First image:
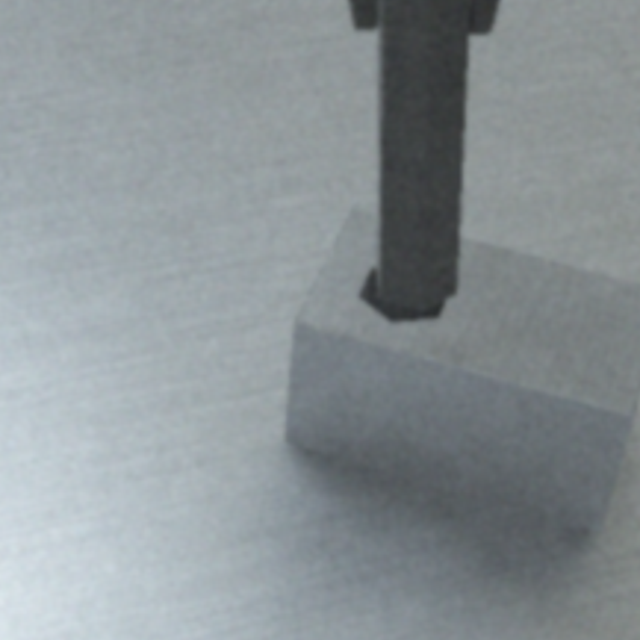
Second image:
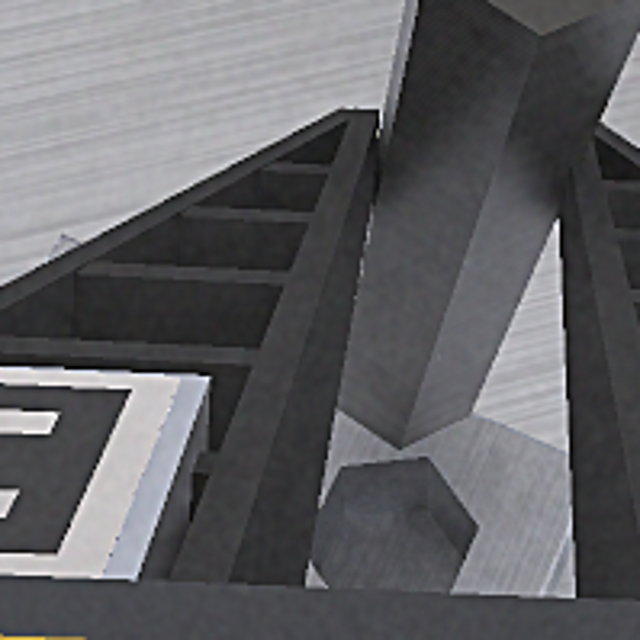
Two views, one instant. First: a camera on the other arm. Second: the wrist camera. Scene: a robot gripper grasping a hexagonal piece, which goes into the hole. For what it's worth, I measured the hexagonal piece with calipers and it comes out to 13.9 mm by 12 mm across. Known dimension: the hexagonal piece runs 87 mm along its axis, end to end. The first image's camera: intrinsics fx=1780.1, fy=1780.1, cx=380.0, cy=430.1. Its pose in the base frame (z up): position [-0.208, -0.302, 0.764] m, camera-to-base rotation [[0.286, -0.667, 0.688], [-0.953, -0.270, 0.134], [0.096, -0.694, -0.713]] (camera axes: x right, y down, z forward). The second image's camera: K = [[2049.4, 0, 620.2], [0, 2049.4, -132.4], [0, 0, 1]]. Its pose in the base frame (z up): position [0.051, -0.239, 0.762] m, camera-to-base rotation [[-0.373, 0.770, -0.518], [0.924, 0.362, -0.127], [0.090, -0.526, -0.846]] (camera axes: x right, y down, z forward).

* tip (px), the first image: (416, 282)
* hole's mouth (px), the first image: (405, 292)
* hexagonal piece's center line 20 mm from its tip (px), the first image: (419, 176)
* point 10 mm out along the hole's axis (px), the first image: (411, 245)
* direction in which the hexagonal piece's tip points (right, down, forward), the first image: [-0.01, 0.72, 0.69]
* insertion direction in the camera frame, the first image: [-0.10, 0.69, 0.71]
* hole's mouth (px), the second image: (390, 538)
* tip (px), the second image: (404, 371)
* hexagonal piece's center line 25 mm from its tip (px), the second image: (432, 284)
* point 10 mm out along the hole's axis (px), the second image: (390, 509)
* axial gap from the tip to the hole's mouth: 12.2 mm
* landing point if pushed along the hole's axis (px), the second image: (404, 413)
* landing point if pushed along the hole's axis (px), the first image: (408, 340)

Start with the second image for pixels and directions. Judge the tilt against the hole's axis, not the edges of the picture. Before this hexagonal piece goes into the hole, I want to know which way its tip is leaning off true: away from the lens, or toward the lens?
Away from the lens

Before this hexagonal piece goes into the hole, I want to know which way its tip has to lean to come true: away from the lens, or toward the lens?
Toward the lens

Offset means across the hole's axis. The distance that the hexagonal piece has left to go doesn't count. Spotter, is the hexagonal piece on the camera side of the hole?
No

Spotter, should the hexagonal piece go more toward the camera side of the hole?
Yes

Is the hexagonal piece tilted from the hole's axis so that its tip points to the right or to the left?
left

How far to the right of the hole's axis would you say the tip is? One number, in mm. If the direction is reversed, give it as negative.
1.4

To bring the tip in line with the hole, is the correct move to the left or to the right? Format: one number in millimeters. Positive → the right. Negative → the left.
-1.4

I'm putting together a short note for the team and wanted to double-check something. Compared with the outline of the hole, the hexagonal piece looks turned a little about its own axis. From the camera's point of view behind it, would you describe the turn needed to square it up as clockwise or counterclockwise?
Clockwise
